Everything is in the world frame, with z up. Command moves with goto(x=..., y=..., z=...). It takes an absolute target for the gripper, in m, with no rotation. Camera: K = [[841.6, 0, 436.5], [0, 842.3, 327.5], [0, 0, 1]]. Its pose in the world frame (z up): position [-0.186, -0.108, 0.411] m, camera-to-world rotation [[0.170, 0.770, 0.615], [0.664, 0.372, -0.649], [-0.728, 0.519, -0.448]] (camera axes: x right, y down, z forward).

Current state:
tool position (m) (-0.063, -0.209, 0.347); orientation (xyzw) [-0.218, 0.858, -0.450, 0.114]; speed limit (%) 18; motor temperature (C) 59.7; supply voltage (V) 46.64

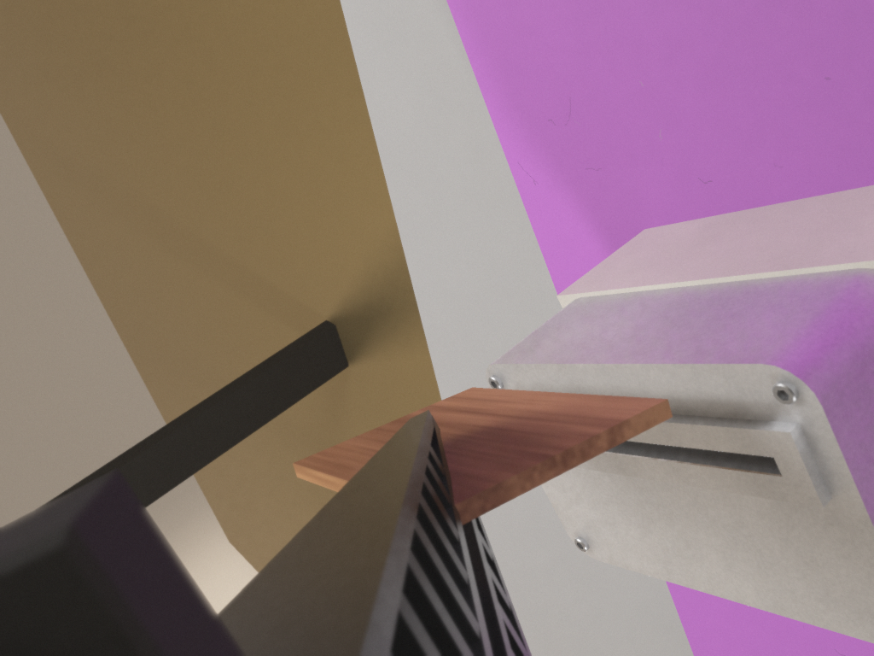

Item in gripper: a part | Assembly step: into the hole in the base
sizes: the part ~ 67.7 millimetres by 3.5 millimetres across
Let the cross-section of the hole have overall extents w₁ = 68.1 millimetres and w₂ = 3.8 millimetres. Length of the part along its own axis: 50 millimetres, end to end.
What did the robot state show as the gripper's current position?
(-0.063, -0.209, 0.347)
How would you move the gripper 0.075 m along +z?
goto(x=-0.063, y=-0.209, z=0.422)
